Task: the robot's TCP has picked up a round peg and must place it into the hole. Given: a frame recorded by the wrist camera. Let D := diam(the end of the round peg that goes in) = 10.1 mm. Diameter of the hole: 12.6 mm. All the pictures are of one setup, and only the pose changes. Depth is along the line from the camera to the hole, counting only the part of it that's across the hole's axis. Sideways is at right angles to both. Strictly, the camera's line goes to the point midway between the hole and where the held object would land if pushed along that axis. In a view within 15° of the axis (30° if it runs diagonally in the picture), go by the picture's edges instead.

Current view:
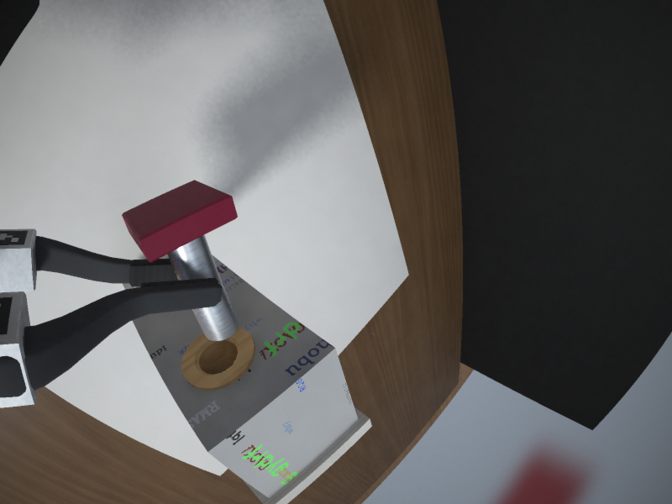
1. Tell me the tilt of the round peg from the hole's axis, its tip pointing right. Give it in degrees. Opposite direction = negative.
-5
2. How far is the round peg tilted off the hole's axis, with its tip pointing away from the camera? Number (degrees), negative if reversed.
-1
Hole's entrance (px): (216, 354)

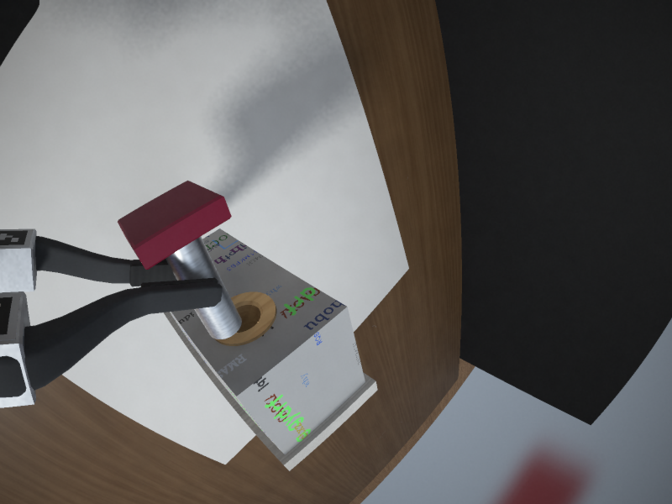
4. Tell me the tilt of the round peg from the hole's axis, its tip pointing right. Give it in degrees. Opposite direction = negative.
0
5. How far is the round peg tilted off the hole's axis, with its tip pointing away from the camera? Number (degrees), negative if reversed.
0
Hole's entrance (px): (241, 316)

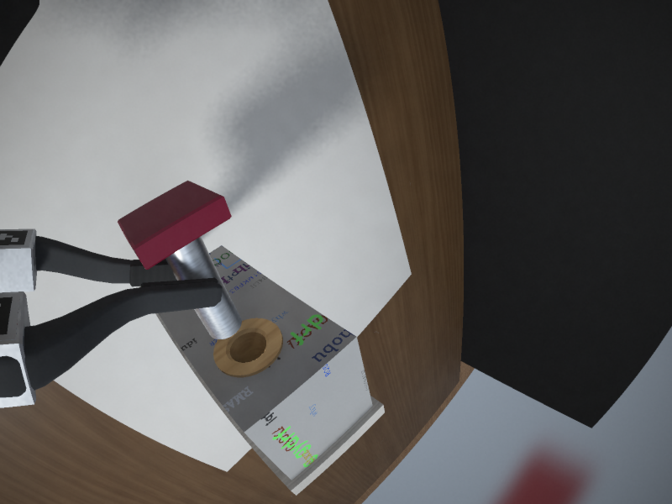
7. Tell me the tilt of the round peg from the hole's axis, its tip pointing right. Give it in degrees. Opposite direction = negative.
0
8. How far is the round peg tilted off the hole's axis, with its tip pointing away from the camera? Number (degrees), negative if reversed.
0
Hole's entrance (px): (246, 345)
